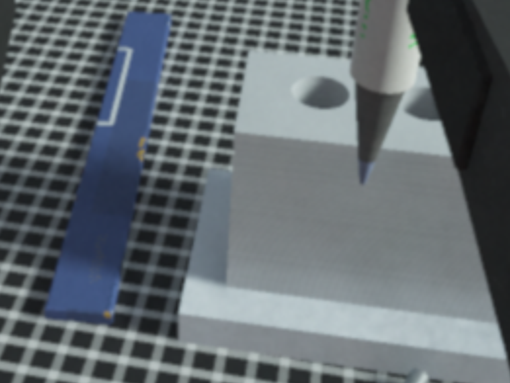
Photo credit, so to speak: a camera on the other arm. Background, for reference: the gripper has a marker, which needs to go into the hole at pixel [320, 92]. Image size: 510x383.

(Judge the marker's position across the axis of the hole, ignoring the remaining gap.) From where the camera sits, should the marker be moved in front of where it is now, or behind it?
behind

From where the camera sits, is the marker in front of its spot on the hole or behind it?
in front

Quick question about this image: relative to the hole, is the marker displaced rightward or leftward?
It's displaced rightward.

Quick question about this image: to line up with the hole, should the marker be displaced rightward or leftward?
It should be displaced leftward.

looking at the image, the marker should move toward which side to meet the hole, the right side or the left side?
the left side

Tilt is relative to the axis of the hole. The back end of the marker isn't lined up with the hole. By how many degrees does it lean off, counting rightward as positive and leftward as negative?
+2°

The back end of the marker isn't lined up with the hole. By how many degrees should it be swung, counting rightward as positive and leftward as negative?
-2°
